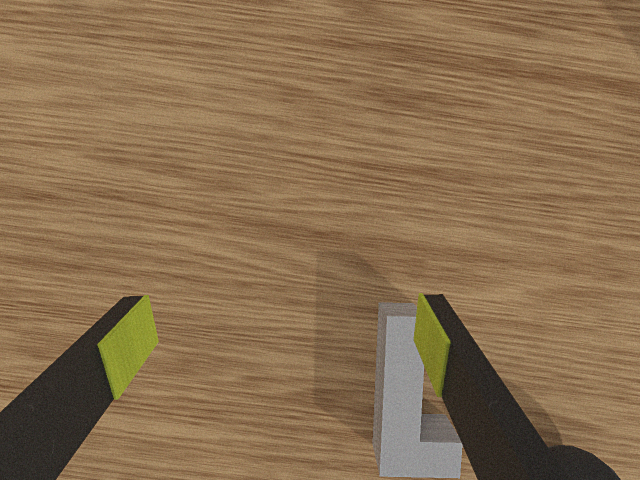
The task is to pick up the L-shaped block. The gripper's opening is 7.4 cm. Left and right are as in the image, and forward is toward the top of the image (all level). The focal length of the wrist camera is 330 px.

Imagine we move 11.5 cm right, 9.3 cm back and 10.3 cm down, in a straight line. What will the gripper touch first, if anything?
The L-shaped block

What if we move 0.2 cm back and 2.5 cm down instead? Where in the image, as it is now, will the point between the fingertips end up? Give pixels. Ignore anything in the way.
[292, 298]

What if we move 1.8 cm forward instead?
[284, 254]

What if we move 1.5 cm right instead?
[336, 317]

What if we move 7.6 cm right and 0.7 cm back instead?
[550, 340]
